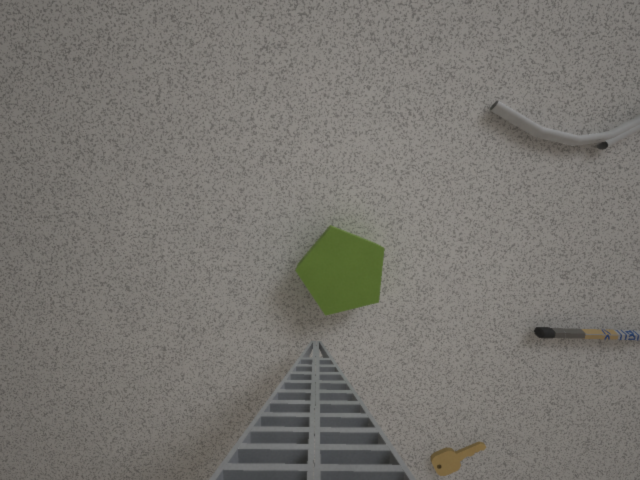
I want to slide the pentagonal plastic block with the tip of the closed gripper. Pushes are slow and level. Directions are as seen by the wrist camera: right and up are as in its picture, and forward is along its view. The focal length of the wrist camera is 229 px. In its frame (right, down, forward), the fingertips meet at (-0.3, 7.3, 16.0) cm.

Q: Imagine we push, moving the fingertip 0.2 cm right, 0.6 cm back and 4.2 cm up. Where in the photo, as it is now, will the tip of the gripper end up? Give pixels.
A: (319, 284)

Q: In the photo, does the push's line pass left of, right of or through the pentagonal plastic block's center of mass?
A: Left of it

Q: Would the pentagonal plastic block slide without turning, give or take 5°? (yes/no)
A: no

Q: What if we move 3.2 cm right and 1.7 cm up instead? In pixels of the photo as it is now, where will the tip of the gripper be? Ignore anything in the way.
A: (361, 319)

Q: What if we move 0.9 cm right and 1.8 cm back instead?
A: (329, 356)

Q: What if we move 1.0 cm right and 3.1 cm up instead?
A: (331, 299)

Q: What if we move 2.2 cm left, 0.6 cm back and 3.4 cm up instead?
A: (284, 297)
